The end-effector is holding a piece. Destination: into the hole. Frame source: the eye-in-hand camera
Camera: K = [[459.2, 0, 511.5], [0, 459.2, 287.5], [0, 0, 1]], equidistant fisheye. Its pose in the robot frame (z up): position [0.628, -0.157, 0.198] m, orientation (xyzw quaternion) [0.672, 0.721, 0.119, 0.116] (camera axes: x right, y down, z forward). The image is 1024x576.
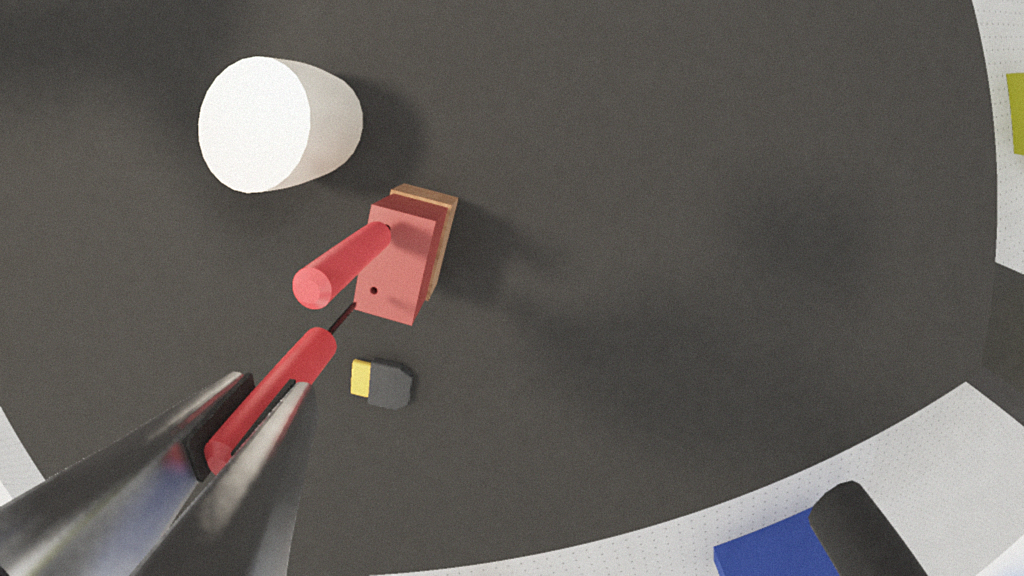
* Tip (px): (356, 302)
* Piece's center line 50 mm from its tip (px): (291, 378)
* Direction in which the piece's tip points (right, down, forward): [0.01, -0.33, 0.94]
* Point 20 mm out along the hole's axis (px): (355, 312)
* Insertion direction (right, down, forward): [0.01, -0.33, 0.94]
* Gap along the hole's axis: 13.0 mm
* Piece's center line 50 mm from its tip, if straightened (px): (291, 378)
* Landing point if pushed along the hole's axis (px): (367, 289)

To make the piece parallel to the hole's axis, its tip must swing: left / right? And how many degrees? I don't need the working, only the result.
0°

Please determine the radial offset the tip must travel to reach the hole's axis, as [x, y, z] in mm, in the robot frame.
[0.6, 2.1, 0.0]

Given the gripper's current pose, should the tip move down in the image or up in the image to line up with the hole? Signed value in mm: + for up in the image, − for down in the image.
-0.7

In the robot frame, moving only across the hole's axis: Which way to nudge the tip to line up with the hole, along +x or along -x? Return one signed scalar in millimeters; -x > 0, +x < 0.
-0.6

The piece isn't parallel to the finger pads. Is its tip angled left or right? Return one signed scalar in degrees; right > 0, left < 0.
0

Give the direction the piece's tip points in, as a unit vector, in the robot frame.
[0.00, 0.00, -1.00]
